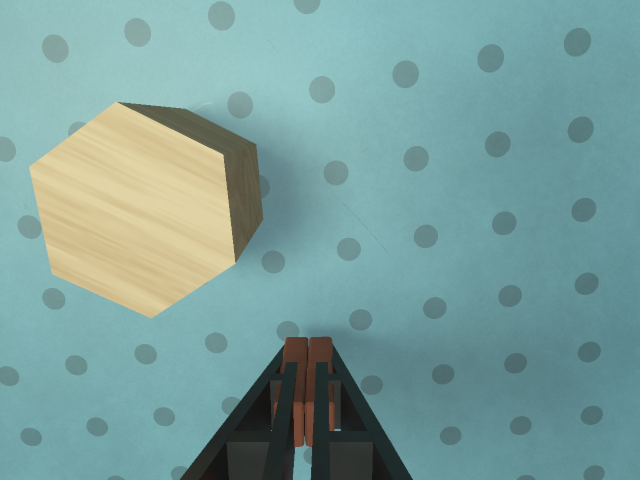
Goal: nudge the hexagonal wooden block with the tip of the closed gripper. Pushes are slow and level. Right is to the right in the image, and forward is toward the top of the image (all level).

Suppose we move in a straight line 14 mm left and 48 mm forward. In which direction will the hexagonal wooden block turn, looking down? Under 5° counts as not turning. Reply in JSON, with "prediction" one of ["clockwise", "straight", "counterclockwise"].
{"prediction": "counterclockwise"}

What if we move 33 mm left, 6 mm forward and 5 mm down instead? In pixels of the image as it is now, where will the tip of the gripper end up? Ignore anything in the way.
(192, 326)
